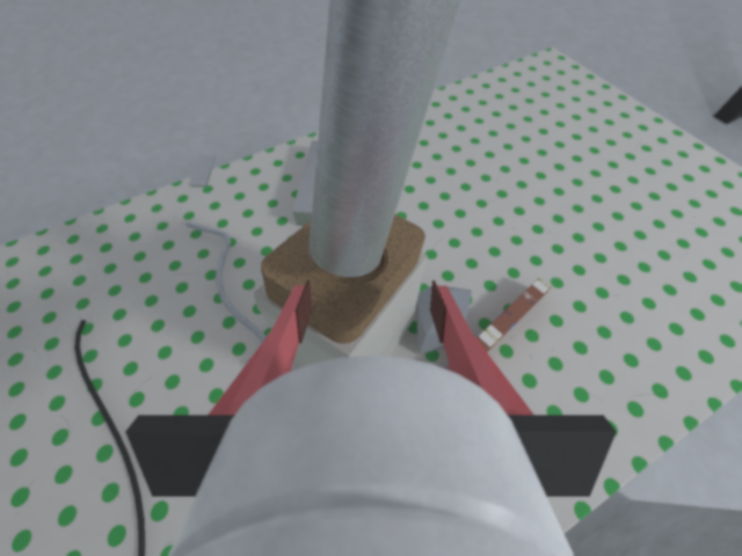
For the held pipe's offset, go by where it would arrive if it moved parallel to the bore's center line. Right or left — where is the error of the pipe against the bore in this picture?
Left
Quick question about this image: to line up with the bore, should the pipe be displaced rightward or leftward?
It should be displaced rightward.
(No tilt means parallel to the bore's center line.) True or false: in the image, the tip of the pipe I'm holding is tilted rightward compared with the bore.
False
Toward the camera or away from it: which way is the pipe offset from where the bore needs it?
Toward
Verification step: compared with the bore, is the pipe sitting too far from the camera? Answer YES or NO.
NO
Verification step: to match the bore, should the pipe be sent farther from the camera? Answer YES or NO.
YES
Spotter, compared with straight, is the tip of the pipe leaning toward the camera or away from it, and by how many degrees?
Toward the camera, 2°
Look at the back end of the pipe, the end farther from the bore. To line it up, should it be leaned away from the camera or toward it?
Toward it
